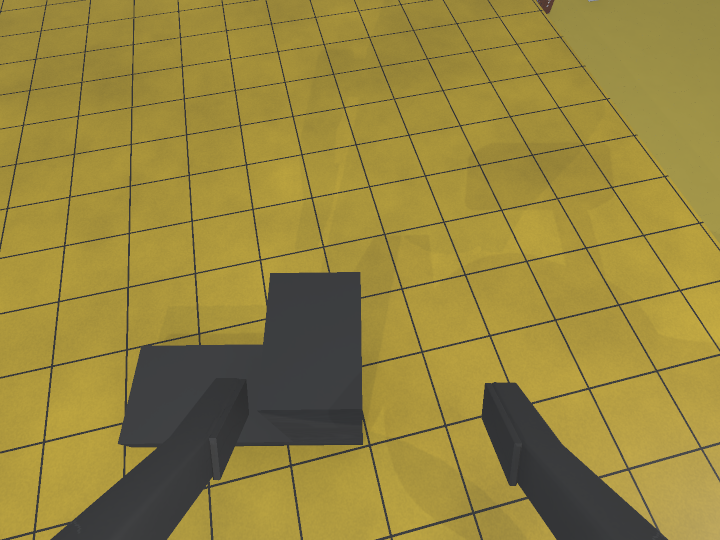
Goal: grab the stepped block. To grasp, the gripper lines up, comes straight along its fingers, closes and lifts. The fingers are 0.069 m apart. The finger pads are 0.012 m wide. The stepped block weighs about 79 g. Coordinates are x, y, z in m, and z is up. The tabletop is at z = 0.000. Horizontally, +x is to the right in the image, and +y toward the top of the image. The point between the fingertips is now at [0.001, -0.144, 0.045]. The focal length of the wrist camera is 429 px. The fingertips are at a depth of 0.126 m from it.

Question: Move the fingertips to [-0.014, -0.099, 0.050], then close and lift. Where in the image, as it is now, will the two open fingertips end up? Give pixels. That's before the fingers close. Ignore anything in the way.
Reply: [216, 255] and [422, 258]

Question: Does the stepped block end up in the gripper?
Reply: Yes

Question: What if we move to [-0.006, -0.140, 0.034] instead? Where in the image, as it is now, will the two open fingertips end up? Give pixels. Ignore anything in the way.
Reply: [235, 389] and [450, 392]

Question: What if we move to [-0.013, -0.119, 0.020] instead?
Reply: [234, 342] and [419, 345]
